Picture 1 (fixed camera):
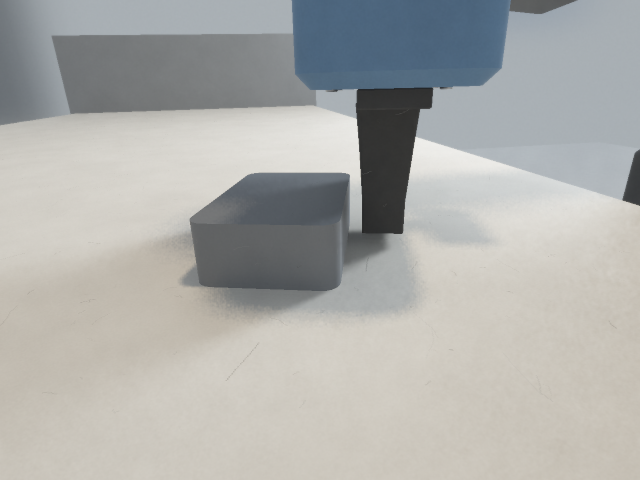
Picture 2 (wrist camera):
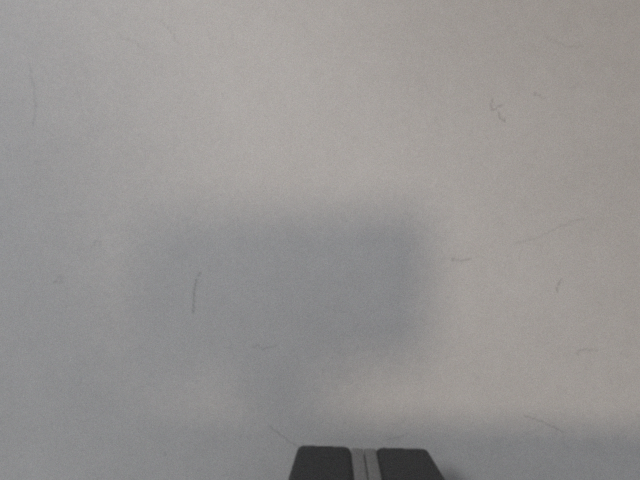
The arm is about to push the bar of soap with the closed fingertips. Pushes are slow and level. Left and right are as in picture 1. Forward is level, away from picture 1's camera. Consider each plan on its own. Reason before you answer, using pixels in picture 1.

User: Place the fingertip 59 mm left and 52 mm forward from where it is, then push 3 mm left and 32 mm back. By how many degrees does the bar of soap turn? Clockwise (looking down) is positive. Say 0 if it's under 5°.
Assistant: Center of mass: (285, 219)
Path: (274, 199) to (262, 215)
Looking along the push, its line passes 19 mm right of the center of mass.
Pushing on the right turns it counterclockwise.
Answer: -9

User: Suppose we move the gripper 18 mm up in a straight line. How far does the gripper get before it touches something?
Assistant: Path of the gripper's tip: (381, 224) to (382, 188)
Height above the table: 5 mm to 23 mm
Nothing is in the way.
Answer: All the way

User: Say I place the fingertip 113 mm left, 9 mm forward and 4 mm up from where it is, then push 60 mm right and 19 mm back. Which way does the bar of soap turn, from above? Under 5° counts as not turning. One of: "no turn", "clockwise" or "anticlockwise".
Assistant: Center of mass: (285, 219)
Path: (160, 216) to (271, 226)
Looking along the push, its line passes 1 mm right of the center of mass.
That leaves almost no lever to turn it.
Answer: no turn

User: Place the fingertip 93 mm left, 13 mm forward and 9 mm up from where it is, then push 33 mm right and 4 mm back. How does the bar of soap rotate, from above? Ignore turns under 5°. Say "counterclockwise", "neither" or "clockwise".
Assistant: Center of mass: (285, 219)
Path: (199, 205) to (261, 205)
Looking along the push, its line passes 18 mm left of the center of mass.
Pushing on the left turns it clockwise.
Answer: clockwise

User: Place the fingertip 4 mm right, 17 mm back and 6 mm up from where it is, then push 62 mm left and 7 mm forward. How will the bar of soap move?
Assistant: Center of mass: (285, 219)
Path: (396, 225) to (260, 222)
The line of the push goes through the center of mass.
That leaves almost no lever to turn it.
Answer: It slides along with almost no turn.
